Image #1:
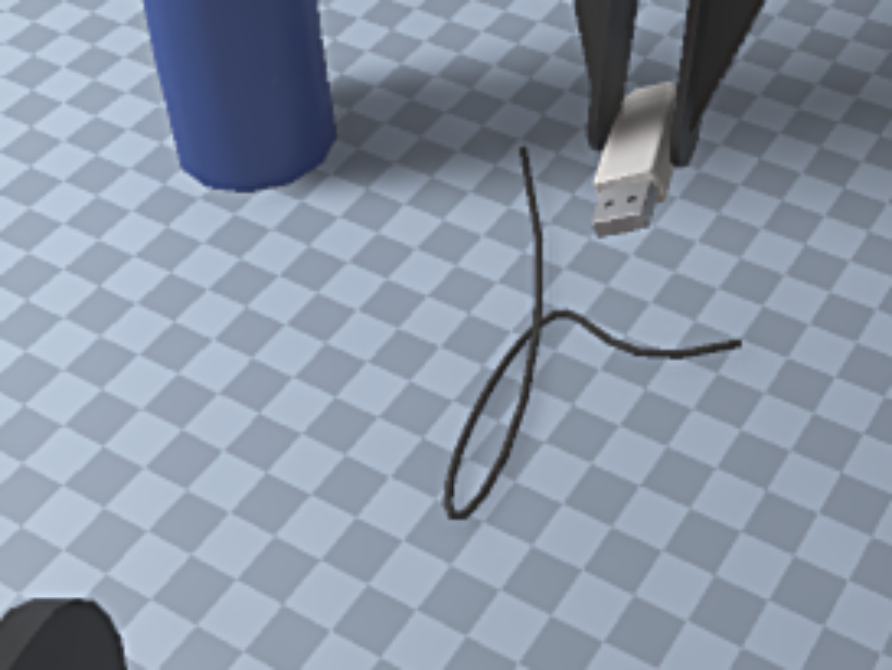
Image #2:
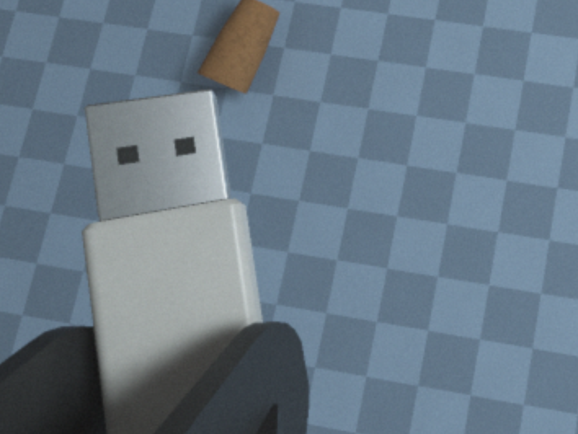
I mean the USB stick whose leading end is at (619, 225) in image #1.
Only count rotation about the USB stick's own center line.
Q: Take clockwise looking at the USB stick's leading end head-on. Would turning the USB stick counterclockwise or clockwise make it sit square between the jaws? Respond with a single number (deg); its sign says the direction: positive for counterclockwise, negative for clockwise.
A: -22
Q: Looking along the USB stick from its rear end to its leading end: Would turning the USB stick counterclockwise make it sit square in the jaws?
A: Yes
